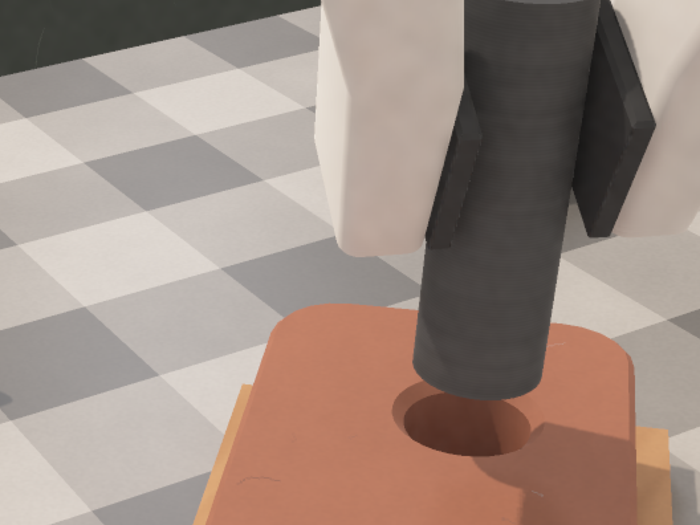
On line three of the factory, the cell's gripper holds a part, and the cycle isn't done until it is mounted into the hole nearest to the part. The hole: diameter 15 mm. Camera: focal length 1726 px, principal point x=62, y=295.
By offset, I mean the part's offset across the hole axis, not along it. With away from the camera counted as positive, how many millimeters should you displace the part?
5 mm

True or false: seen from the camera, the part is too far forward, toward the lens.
True

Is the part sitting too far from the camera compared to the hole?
No

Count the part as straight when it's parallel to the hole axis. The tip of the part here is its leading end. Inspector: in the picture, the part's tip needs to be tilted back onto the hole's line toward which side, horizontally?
Right

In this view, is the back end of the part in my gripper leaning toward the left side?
No

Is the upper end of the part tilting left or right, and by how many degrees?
Right, 2 degrees
